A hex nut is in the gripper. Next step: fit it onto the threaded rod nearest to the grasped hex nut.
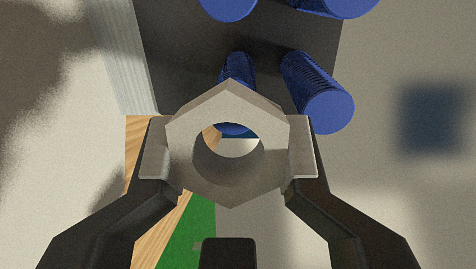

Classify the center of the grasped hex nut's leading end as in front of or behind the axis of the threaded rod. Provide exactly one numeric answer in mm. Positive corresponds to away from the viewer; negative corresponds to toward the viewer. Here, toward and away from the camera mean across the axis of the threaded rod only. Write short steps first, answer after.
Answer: Leading end at [231, 132], threaded rod at [232, 114]
Gap along the axis ≈ 12.9 mm
Pushed straight on, it lands at [233, 117]
Its miss has a component of 3.4 px away from the viewer
Scale that way ≈ 1.94 px/mm
Offset = 3.4 / 1.94 = 1.8 mm
Answer: 1.8
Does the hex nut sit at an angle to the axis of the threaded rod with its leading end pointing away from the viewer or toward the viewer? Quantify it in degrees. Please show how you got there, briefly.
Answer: If it were straight, the hex nut would be seen about 31° from end-on
It's seen about 24° from end-on
Its back end leans 31 - 24 = 7° toward the viewer, so its leading end points away from the viewer
Answer: 7° away
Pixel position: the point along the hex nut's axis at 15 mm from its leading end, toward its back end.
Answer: [229, 149]
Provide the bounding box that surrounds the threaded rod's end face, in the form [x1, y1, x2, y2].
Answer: [208, 91, 255, 134]
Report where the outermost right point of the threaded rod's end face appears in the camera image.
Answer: [255, 117]
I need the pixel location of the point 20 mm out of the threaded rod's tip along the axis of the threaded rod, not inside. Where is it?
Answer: [228, 137]
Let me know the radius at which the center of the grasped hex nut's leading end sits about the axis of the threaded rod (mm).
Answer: 1.9
